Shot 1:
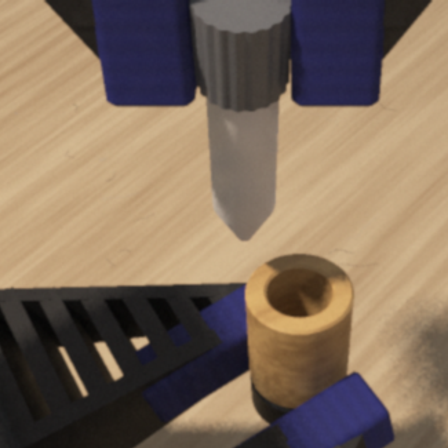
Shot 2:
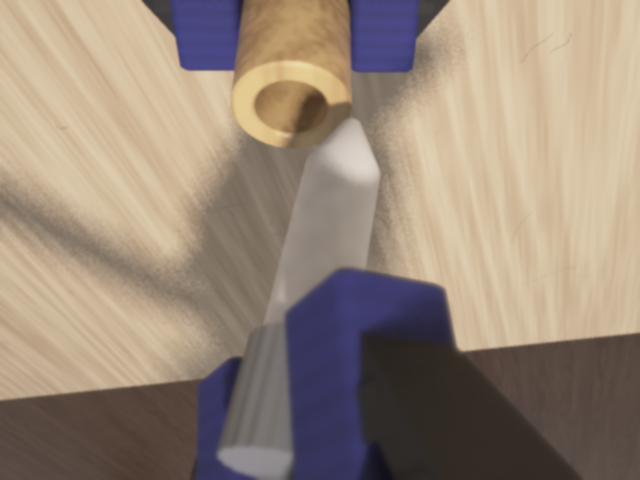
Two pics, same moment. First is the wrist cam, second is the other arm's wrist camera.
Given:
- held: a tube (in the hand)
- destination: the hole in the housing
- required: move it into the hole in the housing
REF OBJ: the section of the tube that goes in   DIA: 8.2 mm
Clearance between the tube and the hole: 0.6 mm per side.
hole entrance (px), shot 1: (299, 290)
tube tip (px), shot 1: (244, 235)
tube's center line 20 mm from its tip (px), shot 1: (243, 133)
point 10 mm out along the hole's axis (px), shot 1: (300, 239)
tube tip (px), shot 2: (352, 124)
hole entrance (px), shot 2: (291, 110)
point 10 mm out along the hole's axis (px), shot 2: (287, 171)
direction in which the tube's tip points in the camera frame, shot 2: [0.18, -0.80, 0.57]
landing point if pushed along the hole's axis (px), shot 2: (351, 84)
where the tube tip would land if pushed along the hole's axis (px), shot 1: (246, 268)

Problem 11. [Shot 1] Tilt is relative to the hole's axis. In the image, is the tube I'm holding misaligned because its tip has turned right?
No

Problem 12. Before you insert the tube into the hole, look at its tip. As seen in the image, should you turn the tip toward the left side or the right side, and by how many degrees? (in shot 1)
The right side, 2 degrees

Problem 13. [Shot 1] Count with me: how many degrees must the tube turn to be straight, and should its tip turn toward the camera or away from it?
10 degrees, toward the camera.

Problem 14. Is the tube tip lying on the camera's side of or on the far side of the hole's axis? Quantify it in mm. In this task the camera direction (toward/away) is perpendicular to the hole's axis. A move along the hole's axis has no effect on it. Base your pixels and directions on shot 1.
4.5 mm to the far side

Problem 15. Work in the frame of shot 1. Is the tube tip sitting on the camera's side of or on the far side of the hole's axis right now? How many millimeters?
4.5 mm to the far side
